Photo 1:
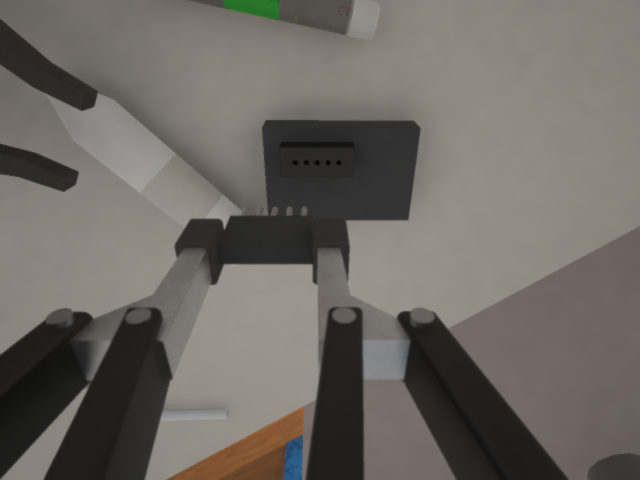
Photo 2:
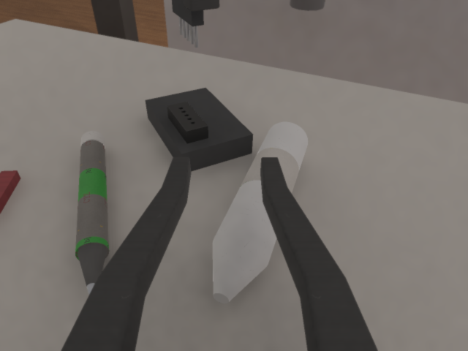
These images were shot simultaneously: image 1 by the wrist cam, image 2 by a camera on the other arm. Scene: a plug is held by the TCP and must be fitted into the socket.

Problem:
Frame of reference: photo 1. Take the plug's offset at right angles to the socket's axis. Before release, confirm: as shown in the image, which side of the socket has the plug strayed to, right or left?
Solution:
Left
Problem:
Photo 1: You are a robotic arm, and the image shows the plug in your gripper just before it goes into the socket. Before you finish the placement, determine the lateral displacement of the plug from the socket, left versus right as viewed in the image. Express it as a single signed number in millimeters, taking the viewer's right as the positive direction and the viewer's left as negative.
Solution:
-15 mm
